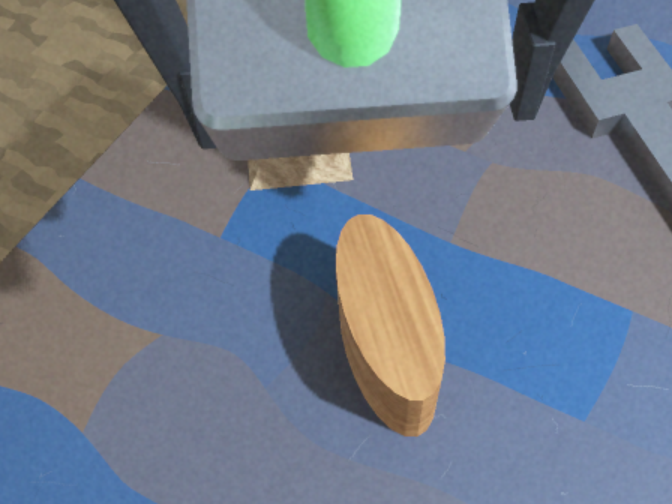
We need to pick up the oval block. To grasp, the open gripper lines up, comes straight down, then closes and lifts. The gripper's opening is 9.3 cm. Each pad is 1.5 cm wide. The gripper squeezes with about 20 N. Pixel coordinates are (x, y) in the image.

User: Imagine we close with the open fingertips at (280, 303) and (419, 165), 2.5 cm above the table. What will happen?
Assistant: It slips out as the fingers close.
